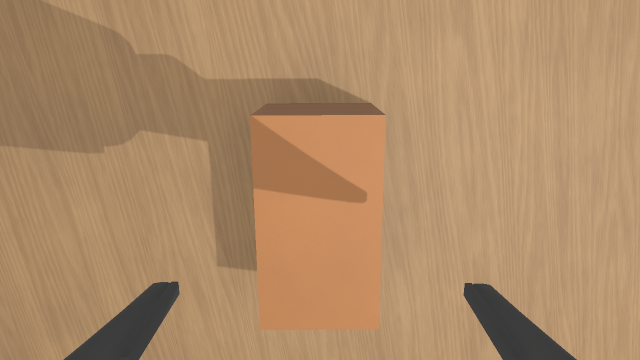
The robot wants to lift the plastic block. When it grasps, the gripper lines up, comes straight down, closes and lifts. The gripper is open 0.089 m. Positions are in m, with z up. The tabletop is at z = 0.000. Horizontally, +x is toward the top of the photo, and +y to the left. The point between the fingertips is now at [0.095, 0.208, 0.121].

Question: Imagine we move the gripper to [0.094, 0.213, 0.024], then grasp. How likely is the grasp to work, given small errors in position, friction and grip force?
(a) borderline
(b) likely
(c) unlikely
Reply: b

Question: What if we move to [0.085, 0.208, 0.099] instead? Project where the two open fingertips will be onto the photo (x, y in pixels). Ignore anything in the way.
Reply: [200, 282] and [442, 283]

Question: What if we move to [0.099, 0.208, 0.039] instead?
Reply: [231, 196] and [411, 196]
